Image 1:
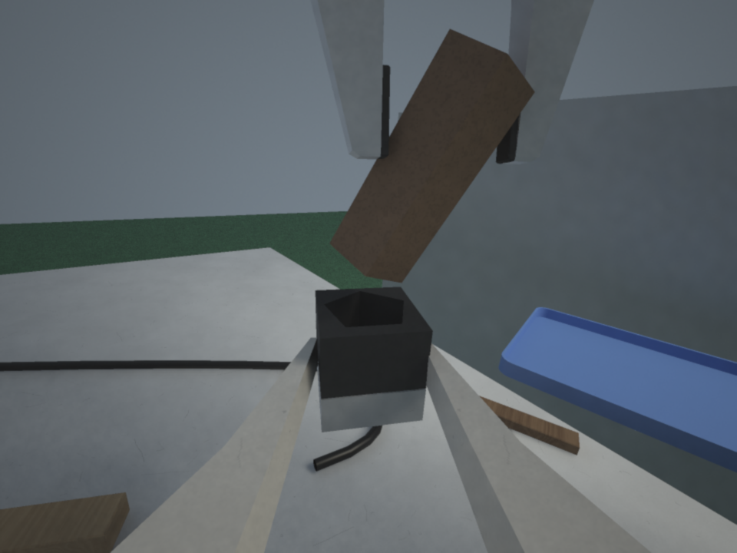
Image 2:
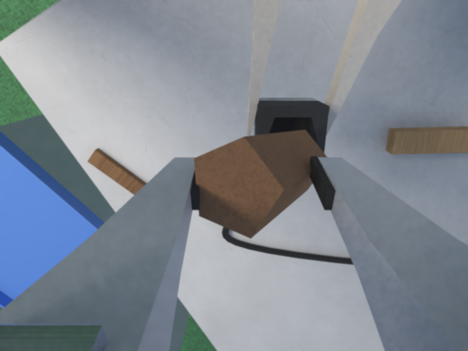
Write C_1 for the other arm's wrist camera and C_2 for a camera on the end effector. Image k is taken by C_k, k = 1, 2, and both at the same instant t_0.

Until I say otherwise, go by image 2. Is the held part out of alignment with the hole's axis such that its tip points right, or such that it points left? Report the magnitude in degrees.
27 degrees right
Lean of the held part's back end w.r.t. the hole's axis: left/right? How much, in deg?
27 degrees left
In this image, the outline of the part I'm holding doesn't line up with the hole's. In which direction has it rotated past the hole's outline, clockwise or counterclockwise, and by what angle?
Counterclockwise, 25°.
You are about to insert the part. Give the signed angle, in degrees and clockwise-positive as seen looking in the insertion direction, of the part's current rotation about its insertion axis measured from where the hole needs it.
-25°
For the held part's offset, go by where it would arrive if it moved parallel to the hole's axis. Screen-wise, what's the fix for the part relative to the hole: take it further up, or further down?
Take it further up on the screen.
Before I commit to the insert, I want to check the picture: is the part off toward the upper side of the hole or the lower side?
It's off toward the lower side in the picture.
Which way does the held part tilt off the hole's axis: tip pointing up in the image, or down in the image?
down
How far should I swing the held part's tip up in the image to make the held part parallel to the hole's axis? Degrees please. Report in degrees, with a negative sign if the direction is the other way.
9
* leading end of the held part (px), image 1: (366, 258)
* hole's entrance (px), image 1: (367, 308)
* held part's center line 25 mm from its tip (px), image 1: (409, 189)
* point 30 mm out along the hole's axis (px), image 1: (370, 215)
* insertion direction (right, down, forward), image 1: [-0.03, 0.94, 0.35]
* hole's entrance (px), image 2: (291, 142)
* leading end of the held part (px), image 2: (296, 160)
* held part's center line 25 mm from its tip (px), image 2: (278, 168)
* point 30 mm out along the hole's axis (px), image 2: (305, 161)
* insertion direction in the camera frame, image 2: [0.00, -0.36, 0.93]
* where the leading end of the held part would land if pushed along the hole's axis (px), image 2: (290, 150)
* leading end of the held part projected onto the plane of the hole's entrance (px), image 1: (365, 302)
